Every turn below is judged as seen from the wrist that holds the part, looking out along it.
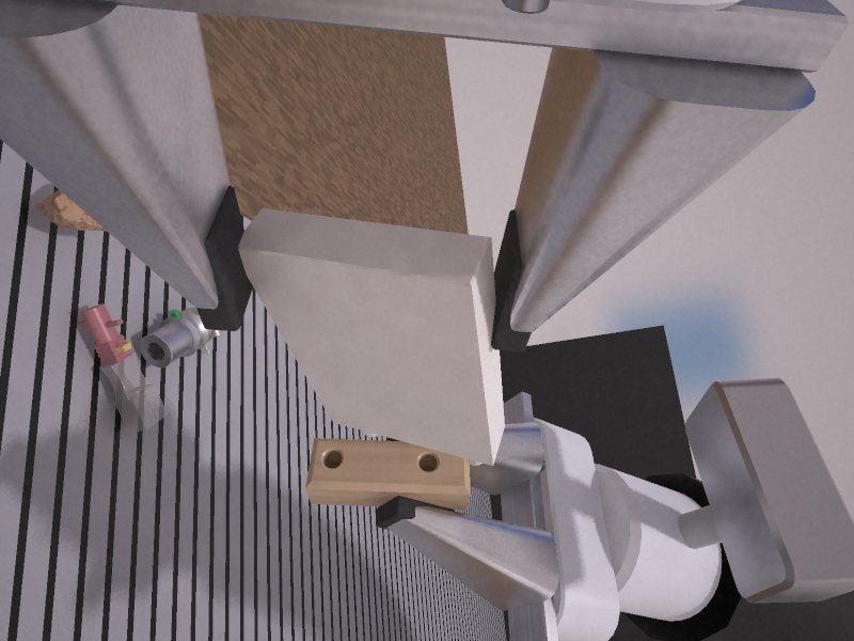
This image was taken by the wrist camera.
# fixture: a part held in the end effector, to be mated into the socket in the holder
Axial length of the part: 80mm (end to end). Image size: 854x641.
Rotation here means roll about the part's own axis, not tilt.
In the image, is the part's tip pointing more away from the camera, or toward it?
away
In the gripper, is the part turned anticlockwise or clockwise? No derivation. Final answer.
clockwise
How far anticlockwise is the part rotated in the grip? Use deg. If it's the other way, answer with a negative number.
-18
